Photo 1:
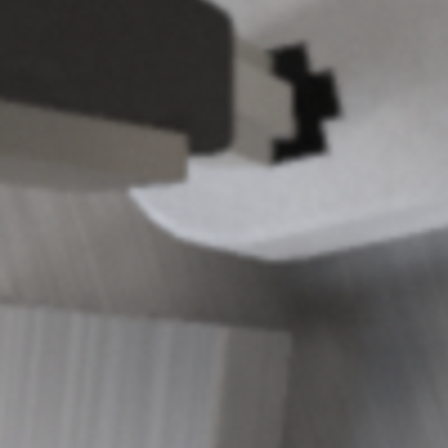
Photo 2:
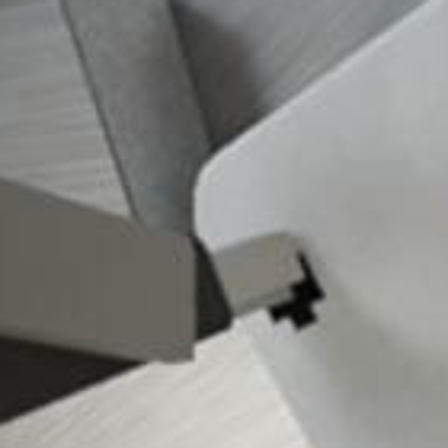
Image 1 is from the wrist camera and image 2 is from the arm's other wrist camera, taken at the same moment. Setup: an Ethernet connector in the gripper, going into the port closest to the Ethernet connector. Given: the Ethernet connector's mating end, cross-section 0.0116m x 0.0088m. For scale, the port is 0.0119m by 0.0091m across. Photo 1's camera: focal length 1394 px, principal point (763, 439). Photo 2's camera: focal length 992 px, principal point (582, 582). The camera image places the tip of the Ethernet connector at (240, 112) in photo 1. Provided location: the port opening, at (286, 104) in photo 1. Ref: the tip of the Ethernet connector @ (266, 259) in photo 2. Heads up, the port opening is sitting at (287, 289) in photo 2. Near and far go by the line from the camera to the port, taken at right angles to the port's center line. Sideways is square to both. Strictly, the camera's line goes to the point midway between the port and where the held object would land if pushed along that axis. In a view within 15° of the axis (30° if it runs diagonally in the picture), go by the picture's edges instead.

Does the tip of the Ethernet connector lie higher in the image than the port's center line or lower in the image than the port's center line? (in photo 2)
higher

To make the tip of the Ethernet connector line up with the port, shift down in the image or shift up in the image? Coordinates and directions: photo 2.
down

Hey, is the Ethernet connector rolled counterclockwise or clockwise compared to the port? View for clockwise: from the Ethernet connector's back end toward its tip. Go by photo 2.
clockwise

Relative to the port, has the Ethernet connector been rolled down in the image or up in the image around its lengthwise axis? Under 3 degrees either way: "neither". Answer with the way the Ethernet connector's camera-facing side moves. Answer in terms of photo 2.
down
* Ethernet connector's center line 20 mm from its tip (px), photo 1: (146, 70)
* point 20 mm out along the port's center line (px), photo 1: (199, 59)
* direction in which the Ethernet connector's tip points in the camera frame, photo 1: [0.04, -0.05, 1.00]
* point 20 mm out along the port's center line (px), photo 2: (182, 330)
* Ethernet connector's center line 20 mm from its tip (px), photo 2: (156, 298)
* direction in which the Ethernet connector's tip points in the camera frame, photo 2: [0.44, -0.49, 0.75]
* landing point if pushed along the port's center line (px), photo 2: (270, 258)
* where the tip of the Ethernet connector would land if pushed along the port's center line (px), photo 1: (244, 114)
